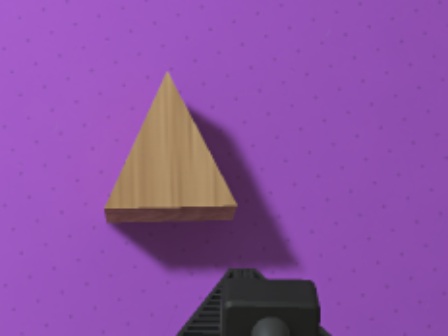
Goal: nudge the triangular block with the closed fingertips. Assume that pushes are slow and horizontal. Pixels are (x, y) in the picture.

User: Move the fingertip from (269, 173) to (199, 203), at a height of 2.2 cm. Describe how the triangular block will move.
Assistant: It slides, and turns clockwise by about 40° (seen from above).
